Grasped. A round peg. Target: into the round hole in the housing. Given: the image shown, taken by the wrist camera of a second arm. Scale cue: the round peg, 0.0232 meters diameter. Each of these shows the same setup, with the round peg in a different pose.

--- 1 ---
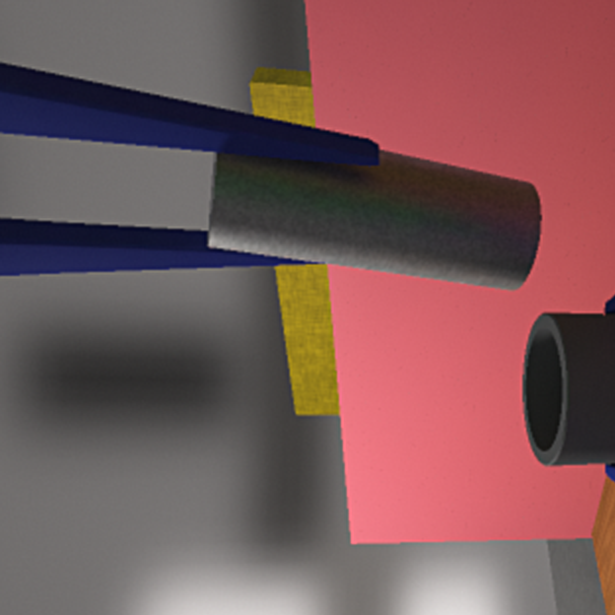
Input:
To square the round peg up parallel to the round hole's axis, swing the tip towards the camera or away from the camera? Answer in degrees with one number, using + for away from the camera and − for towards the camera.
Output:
-7.7
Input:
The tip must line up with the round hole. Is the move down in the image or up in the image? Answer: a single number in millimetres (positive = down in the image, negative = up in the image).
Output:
31.7
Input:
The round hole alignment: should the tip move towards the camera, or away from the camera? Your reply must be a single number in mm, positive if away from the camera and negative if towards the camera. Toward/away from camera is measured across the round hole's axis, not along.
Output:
-13.3

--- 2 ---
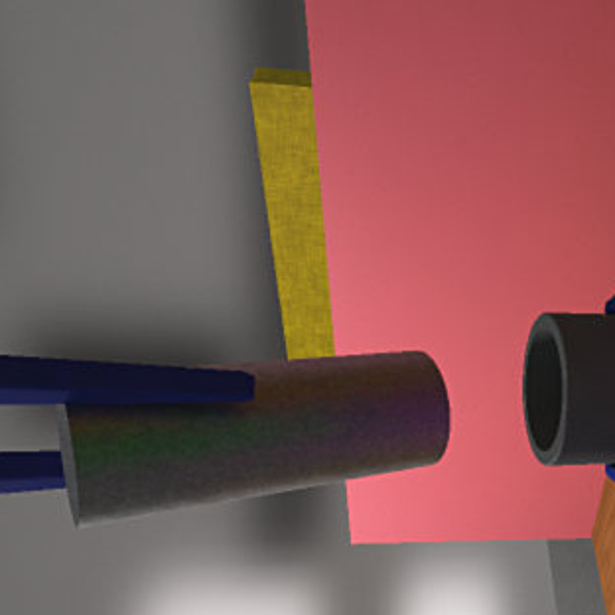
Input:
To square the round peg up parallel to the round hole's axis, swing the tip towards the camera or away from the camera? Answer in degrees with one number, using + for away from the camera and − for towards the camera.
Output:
-18.4
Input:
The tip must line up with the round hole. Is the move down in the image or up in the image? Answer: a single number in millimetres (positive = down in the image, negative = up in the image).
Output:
-3.6
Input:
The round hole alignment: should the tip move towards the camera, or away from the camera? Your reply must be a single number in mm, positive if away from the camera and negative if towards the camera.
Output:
-4.2

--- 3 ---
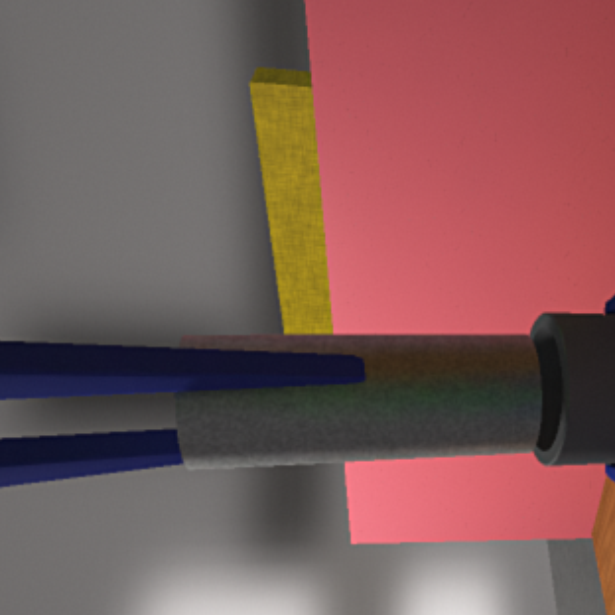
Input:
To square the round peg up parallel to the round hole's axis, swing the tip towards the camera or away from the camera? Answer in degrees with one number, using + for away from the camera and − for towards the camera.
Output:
2.0
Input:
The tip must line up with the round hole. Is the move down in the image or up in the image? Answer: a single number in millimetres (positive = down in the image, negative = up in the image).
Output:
-0.9
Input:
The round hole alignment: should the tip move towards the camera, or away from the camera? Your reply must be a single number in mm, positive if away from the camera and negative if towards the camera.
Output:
6.2

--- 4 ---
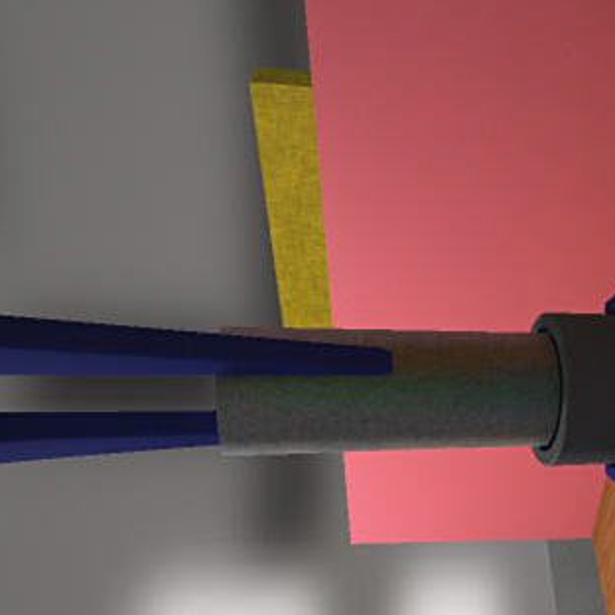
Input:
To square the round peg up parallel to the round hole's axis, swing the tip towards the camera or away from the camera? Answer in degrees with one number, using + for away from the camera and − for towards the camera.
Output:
0.0
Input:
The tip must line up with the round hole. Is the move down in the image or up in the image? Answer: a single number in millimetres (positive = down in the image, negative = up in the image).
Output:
0.0
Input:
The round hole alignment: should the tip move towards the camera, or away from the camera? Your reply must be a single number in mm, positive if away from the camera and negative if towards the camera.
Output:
0.0

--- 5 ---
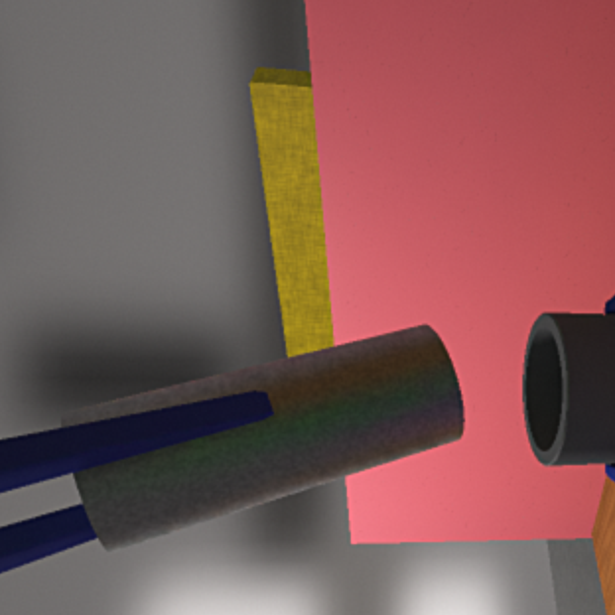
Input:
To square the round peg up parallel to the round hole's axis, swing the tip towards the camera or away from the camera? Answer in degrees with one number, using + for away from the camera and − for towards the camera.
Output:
-7.8
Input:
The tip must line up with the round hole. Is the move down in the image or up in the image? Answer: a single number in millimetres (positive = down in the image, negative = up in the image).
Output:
1.3
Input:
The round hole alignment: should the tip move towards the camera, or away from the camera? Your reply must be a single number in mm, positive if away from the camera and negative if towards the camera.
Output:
2.7
